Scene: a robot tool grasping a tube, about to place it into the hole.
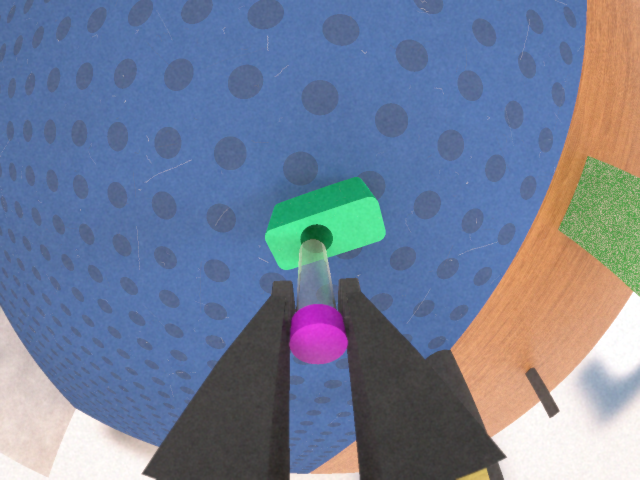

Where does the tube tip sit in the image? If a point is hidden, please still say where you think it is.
(312, 251)

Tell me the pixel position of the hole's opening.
(316, 239)

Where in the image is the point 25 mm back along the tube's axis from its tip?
(313, 269)

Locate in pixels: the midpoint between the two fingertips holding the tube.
(316, 295)

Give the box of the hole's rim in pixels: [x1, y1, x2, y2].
[300, 224, 332, 253]

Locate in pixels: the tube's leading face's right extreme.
(324, 250)

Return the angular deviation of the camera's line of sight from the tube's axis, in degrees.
23

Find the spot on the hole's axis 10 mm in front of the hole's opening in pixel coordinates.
(317, 247)

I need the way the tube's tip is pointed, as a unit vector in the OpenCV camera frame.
[-0.05, -0.35, 0.93]

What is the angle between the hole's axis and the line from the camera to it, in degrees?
28

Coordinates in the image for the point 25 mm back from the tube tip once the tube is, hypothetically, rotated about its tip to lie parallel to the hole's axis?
(313, 274)

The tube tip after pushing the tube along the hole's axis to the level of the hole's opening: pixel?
(312, 249)

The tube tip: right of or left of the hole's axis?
left

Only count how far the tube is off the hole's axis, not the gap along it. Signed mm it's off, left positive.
2.9 mm

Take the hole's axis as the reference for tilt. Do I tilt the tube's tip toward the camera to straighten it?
Yes.

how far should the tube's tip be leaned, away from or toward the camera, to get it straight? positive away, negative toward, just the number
-8°

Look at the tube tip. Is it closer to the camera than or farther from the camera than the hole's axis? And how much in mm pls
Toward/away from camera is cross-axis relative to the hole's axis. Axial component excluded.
7.2 mm farther

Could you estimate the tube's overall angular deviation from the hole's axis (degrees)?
8
